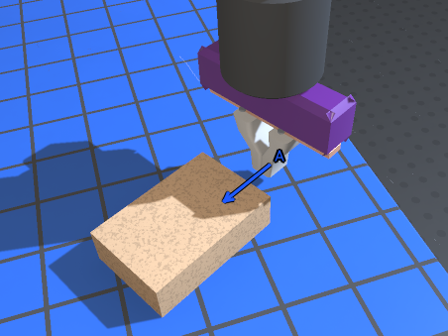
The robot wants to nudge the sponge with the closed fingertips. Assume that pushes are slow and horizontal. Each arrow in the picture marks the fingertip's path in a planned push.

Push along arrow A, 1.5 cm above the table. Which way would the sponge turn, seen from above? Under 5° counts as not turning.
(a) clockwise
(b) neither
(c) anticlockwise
b
